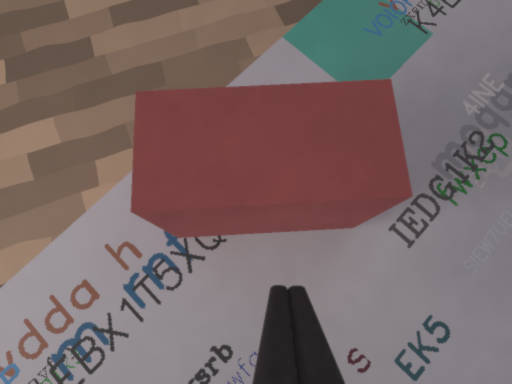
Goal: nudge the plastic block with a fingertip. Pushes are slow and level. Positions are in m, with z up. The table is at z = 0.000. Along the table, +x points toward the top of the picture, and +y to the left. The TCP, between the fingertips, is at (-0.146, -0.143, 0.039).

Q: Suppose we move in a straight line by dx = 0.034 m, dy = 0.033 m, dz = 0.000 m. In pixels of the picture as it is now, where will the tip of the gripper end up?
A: (187, 197)

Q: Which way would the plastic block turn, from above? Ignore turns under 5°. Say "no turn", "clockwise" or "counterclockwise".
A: clockwise
